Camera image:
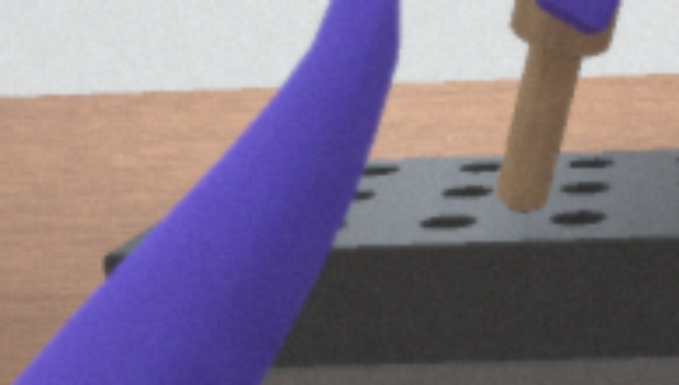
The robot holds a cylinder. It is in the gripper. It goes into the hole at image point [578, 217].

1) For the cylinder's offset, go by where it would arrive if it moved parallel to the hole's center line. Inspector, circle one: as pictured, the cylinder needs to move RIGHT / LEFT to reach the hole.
Right
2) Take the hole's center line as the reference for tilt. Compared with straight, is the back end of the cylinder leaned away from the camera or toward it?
Toward the camera
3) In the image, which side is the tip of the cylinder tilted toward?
Left
